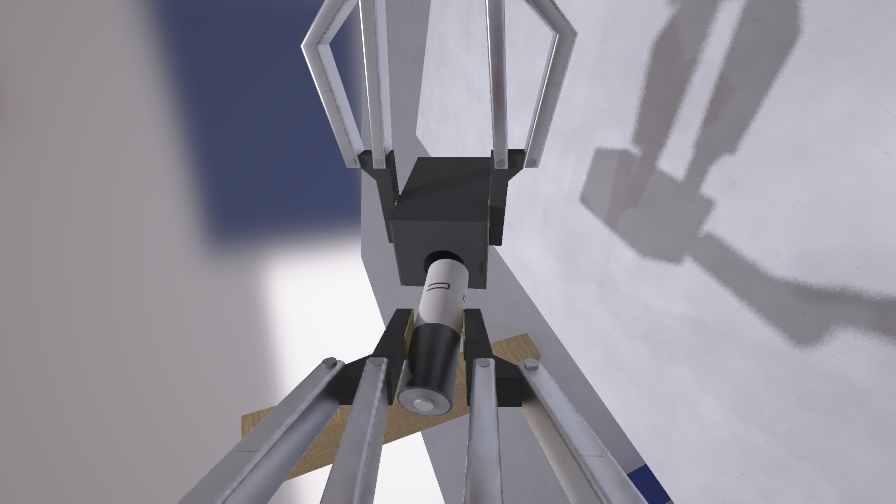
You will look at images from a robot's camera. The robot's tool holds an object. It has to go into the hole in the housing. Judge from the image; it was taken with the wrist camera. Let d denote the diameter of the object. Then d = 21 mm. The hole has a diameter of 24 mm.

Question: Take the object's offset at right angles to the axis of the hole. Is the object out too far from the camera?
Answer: No
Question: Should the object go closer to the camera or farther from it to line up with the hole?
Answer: Farther
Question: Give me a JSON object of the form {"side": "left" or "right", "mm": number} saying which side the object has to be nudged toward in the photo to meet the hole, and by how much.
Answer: {"side": "left", "mm": 2.8}
